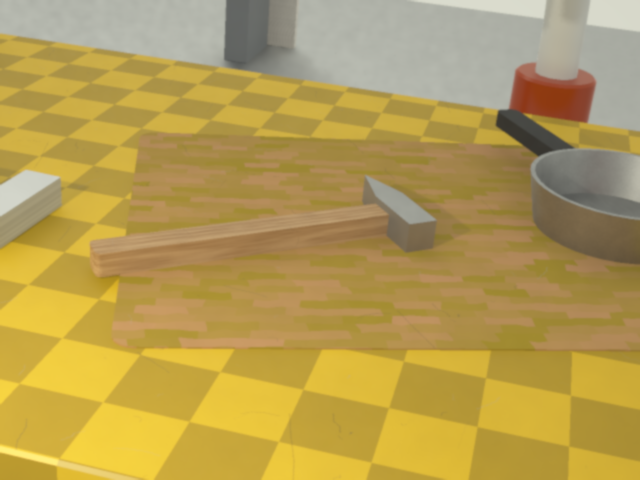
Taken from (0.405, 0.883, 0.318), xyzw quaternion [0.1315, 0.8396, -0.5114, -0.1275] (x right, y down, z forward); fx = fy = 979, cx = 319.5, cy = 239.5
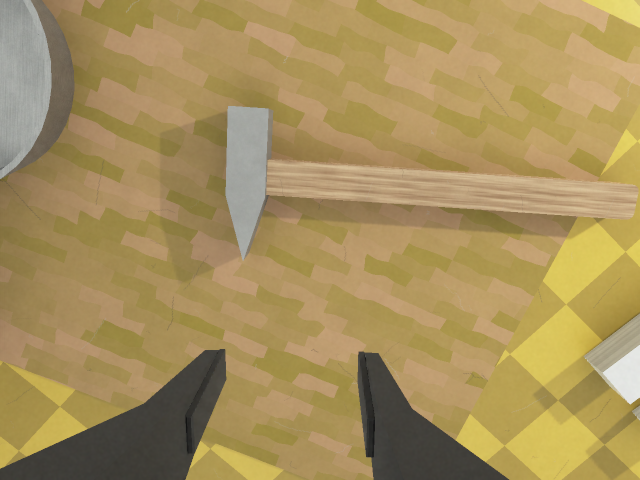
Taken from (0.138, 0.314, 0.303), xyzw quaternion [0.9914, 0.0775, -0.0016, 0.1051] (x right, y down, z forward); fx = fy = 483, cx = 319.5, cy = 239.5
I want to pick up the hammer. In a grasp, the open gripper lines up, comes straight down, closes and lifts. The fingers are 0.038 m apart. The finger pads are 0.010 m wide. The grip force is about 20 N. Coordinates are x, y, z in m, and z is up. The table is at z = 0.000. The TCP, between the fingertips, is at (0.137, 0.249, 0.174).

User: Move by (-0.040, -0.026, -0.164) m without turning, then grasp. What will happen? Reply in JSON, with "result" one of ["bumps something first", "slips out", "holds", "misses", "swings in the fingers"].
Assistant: {"result": "misses"}

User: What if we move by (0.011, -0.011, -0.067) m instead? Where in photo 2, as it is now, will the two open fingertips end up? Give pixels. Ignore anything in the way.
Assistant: (282, 320) and (371, 321)

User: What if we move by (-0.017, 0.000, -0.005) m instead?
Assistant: (172, 347) and (299, 349)

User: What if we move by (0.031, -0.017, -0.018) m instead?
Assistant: (323, 401) and (438, 403)
